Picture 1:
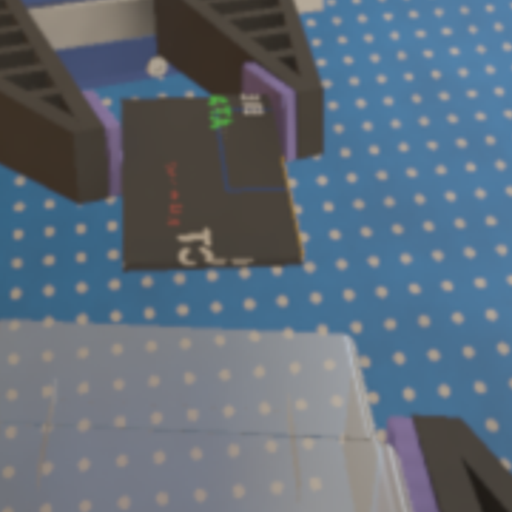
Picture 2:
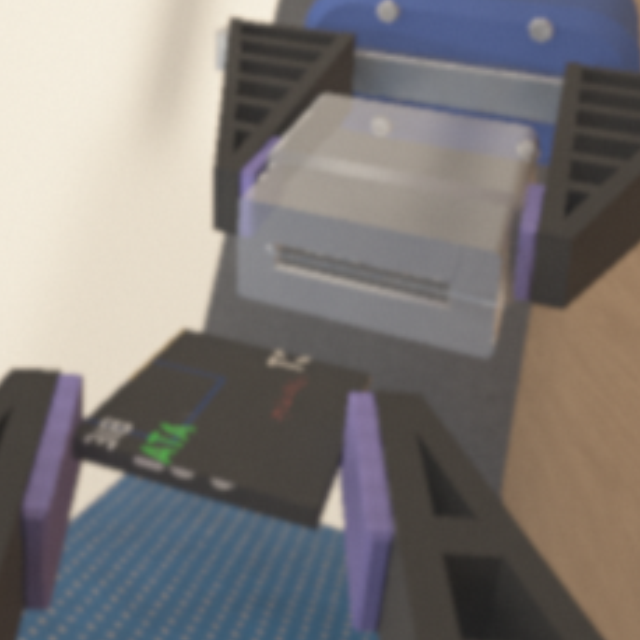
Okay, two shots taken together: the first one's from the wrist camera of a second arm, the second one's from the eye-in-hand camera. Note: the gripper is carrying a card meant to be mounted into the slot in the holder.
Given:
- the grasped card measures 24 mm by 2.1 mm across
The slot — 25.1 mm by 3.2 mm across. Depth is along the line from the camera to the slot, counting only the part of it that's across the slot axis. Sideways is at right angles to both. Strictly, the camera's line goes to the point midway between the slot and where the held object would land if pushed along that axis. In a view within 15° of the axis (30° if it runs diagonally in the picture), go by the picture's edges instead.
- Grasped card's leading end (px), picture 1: (213, 265)
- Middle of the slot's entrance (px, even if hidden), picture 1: (171, 389)
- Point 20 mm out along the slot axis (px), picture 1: (175, 275)
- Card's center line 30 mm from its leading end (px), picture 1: (196, 108)
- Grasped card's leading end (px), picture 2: (273, 357)
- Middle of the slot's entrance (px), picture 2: (360, 275)
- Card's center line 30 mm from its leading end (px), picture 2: (194, 471)
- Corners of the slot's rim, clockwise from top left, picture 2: (278, 246), (448, 285), (447, 306), (278, 266)
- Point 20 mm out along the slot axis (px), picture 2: (318, 358)
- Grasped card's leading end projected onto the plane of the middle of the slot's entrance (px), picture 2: (327, 266)
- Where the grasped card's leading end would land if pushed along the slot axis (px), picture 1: (217, 390)
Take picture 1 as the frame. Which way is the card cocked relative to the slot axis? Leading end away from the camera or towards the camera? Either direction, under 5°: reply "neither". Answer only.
Away
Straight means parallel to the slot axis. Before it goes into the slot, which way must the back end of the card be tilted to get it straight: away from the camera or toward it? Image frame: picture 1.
The back end must be tilted 16.6° away from the camera.
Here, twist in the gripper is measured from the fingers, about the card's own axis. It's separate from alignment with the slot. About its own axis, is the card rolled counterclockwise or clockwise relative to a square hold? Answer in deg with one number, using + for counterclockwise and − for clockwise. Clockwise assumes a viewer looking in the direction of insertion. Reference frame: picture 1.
-4.0
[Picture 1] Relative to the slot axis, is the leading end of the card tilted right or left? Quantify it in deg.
Right, 4.6°
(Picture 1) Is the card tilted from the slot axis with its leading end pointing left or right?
Right
